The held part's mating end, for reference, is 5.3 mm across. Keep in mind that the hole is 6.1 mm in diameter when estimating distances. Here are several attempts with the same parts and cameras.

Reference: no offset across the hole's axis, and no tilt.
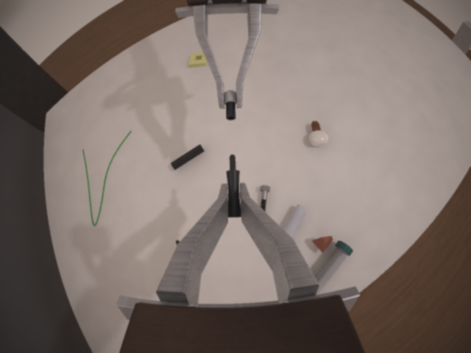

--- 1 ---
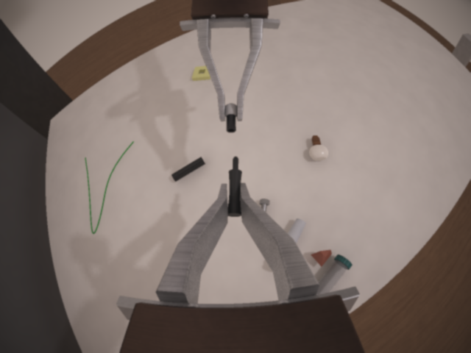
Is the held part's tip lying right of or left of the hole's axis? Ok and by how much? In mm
3.8 mm right
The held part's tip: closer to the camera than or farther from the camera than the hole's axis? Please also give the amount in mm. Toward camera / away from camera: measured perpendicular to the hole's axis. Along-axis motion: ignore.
1.4 mm farther
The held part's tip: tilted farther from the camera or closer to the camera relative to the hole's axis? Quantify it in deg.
8° farther
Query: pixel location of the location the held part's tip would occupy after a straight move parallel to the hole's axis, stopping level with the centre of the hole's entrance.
[235, 131]
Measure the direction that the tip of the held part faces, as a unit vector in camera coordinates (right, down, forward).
[0.02, -0.90, 0.44]

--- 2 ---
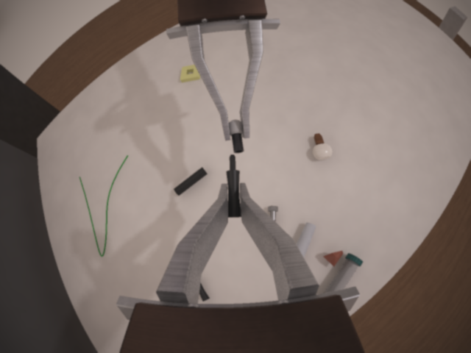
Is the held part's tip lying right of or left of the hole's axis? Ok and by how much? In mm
6.0 mm left
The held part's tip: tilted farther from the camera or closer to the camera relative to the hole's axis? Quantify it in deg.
1° farther
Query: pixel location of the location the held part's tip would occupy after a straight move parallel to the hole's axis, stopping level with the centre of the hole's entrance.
[231, 151]
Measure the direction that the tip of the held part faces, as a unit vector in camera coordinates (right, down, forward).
[-0.04, -0.97, 0.24]

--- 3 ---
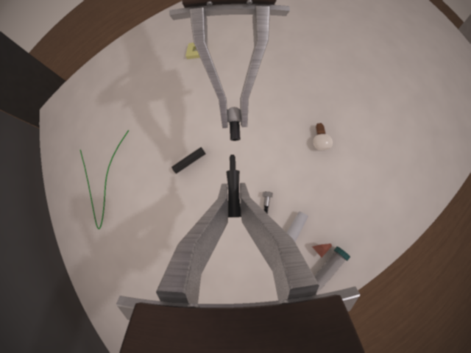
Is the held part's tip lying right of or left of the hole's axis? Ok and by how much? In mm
3.2 mm left
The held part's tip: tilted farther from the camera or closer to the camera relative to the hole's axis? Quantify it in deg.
7° farther
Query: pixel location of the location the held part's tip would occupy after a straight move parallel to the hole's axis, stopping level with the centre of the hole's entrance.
[231, 140]
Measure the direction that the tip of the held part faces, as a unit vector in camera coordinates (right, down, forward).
[-0.04, -0.97, 0.24]

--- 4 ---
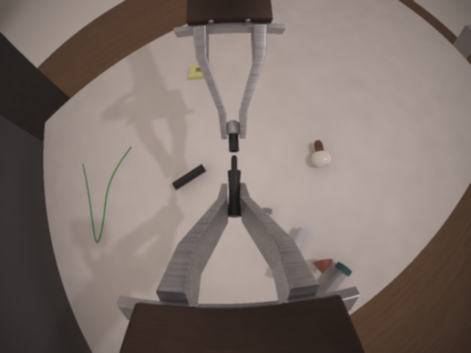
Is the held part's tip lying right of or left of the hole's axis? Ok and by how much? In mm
0.0 mm
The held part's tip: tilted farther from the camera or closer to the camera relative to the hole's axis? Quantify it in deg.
6° farther
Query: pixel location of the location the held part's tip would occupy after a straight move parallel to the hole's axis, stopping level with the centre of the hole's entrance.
[234, 149]
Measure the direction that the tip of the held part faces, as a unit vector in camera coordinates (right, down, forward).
[0.00, -0.94, 0.33]

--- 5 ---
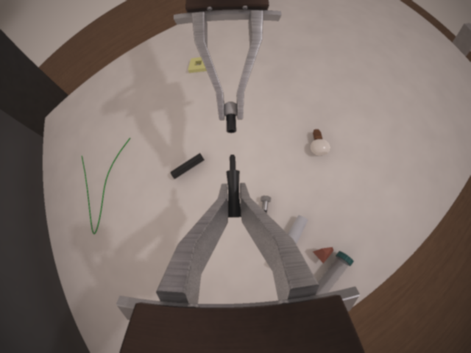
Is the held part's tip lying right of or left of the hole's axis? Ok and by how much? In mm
0.0 mm
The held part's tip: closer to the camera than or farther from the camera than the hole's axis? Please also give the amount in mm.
0.4 mm farther
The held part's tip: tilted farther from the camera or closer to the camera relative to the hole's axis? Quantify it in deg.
0°
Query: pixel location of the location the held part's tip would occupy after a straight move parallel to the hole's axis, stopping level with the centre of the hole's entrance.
[231, 131]
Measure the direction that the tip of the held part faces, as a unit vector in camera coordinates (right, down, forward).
[-0.04, -0.97, 0.24]
